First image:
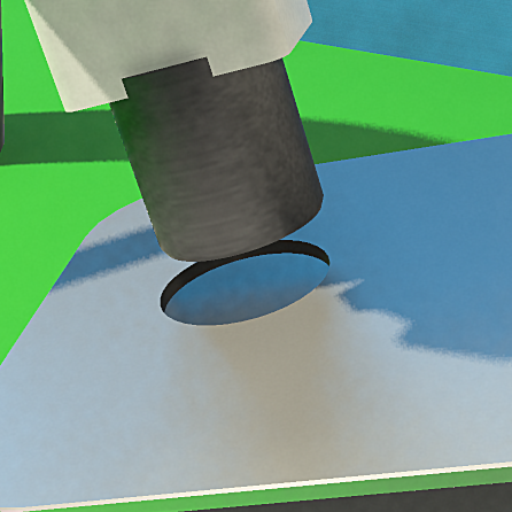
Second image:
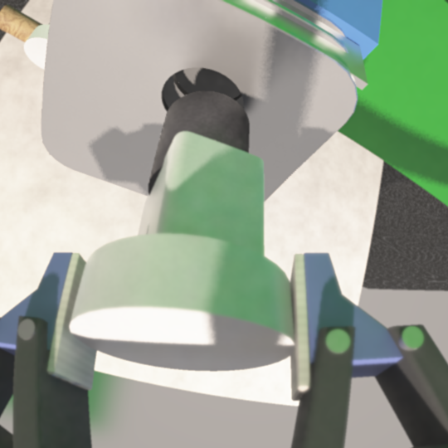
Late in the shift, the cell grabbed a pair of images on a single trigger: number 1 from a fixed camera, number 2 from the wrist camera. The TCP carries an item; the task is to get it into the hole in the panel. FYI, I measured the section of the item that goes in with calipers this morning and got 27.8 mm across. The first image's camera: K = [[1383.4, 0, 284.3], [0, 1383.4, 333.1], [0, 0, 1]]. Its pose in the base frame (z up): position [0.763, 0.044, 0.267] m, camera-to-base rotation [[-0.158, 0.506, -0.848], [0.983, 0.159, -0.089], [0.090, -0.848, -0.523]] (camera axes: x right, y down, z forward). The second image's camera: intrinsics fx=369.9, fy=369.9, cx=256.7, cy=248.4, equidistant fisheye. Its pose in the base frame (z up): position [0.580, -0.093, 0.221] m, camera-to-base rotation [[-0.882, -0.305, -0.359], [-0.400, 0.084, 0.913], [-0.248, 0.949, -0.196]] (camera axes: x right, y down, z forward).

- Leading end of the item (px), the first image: [243, 225]
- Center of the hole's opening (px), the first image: [244, 280]
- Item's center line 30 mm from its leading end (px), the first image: [185, 48]
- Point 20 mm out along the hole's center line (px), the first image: [212, 168]
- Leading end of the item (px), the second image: [207, 123]
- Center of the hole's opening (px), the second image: [201, 101]
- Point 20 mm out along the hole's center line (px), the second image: [188, 142]
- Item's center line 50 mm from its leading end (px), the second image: [189, 257]
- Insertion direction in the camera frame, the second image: [0.10, -0.87, 0.48]
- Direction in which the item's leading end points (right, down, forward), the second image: [0.01, -0.86, 0.51]
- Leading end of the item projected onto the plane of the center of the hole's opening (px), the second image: [211, 108]
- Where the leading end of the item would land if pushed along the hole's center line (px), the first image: [255, 267]

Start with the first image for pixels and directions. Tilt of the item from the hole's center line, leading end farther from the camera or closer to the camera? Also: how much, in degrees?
Closer, 5°

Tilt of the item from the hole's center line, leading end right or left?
Right

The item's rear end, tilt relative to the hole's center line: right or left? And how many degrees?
Left, 3°

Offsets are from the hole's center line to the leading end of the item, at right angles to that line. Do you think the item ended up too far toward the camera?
No

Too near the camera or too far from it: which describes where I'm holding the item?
Too far from it.
